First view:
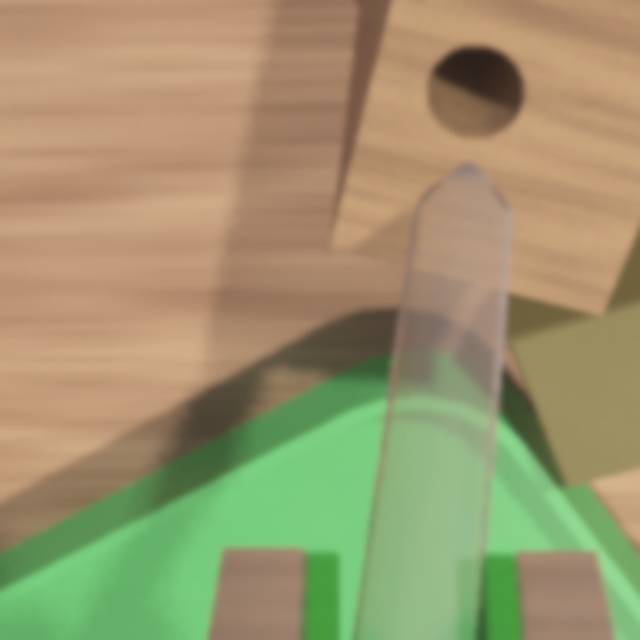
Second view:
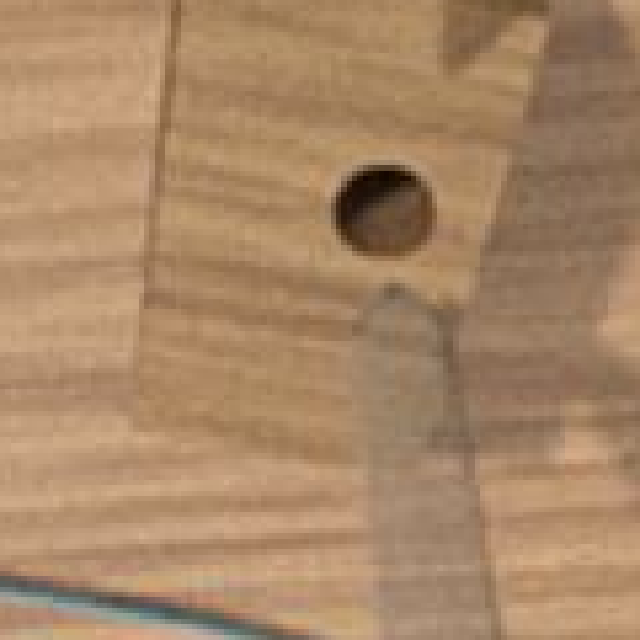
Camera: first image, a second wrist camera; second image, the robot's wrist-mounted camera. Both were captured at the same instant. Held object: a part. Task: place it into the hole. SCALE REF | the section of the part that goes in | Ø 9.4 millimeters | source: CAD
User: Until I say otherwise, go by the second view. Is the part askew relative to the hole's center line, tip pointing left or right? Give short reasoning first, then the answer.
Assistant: Tip at (394, 293)
30 mm back along its center line: (423, 502)
If it were straight, that would be at (405, 509)
The difference has a component of 17.7 px right
At about 12.12 px/mm, that's 17.7 / 12.12 = 1.5 mm
Its tail end leans asin(1.5 / 30) = 3° that way, so its tip points left
=> Left
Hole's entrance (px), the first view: (475, 92)
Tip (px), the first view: (468, 173)
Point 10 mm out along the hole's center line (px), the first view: (474, 143)
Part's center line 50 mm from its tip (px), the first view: (428, 525)
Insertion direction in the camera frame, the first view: [0.03, -0.76, 0.65]
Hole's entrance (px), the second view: (384, 213)
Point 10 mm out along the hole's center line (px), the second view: (387, 273)
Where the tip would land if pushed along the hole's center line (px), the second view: (389, 206)
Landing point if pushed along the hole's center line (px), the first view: (470, 99)
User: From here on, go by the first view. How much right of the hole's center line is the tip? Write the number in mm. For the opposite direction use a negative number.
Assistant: -0.5
